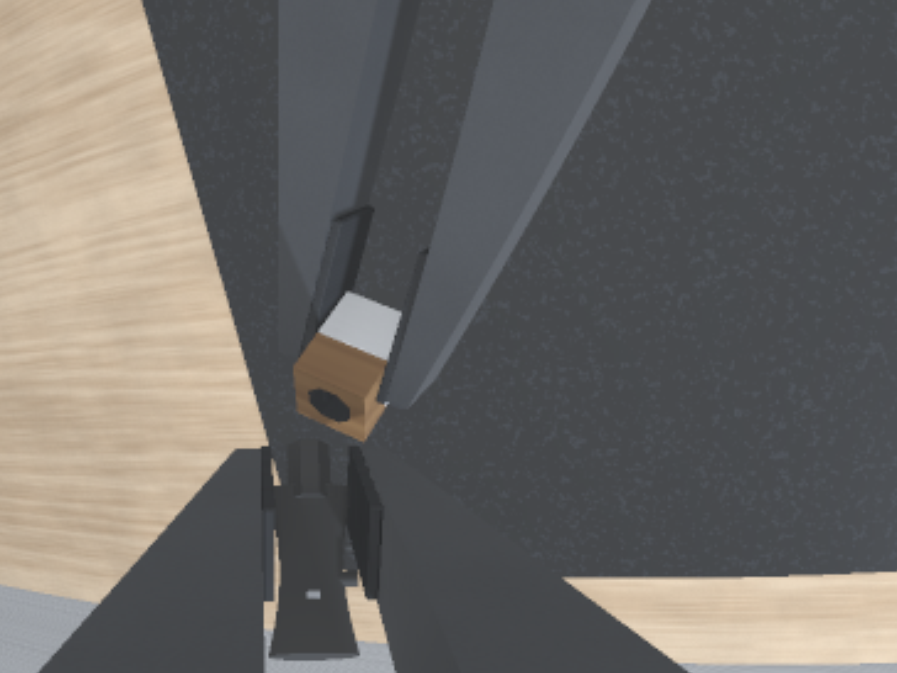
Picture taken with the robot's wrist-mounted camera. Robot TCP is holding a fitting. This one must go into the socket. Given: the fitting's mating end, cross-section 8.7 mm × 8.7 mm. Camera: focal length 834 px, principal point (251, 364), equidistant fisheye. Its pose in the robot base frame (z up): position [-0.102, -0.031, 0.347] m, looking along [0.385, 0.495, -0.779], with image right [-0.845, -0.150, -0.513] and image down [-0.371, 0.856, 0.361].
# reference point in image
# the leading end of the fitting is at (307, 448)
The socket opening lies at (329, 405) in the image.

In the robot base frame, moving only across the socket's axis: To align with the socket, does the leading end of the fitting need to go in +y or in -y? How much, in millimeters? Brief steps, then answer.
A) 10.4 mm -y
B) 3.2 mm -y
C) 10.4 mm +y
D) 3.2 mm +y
Move right ≈ -1.1 mm, along [-0.95, 0.29, -0.14]
Move away from the camera ≈ -3.4 mm, along [0.32, 0.84, -0.43]
y: -1.1 × 0.29 + -3.4 × 0.84 = -3.2 mm
Answer: B
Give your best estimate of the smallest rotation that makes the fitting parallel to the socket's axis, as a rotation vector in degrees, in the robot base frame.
[4, 28, -14]
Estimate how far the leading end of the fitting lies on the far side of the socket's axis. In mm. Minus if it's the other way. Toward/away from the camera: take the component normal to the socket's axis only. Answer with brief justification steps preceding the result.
Tip at (307, 448), socket at (329, 405)
Gap along the axis ≈ 9.5 mm
Pushed straight in, it lands at (329, 414)
Its miss has a component of 7.6 px away from the camera
Scale that way ≈ 2.25 px/mm
Offset = 7.6 / 2.25 = 3.4 mm
Answer: 3.4
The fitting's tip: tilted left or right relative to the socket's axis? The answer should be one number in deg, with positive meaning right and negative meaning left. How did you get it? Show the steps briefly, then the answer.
Tip at (307, 448)
30 mm back along its center line: (312, 585)
If it were straight, that would be at (229, 563)
The difference has a component of 80.1 px right
At about 5.14 px/mm, that's 80.1 / 5.14 = 15.6 mm
Its rear end leans asin(15.6 / 30) = 31° that way, so its tip points left
Answer: -31
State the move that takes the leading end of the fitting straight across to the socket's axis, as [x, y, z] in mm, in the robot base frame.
[0.0, -3.2, 1.6]
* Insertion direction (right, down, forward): [0.53, -0.71, 0.47]
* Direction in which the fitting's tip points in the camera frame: [0.00, -0.84, 0.55]
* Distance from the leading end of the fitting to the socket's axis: 3.5 mm
